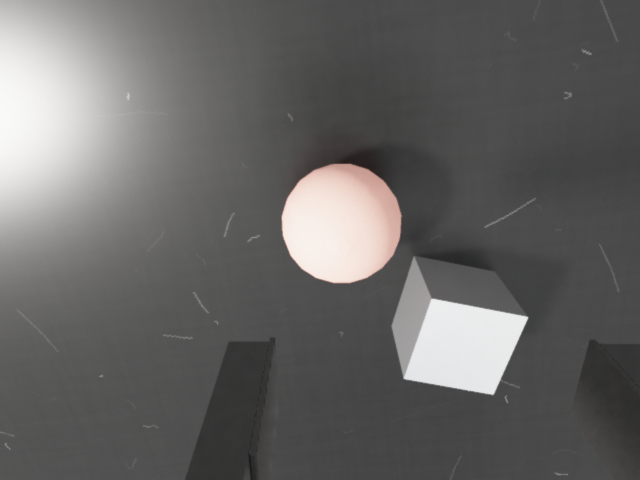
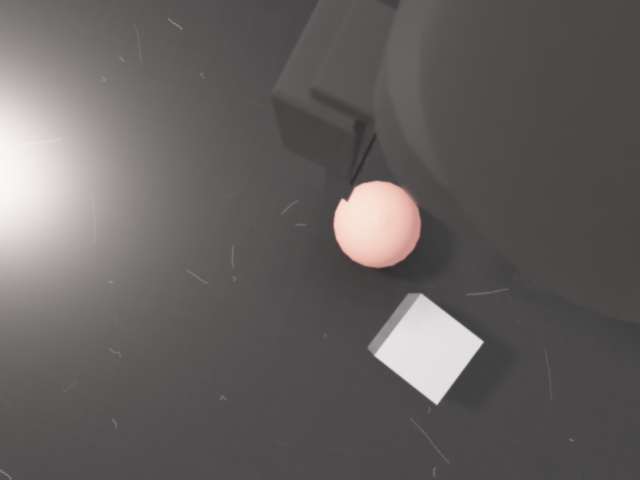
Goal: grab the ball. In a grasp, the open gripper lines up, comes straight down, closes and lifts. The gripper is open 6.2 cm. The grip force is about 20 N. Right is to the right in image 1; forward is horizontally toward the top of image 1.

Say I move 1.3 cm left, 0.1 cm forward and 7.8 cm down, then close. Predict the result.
It's held firmly, and lifts cleanly.

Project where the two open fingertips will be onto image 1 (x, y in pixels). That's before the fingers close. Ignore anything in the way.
(261, 230) and (434, 231)
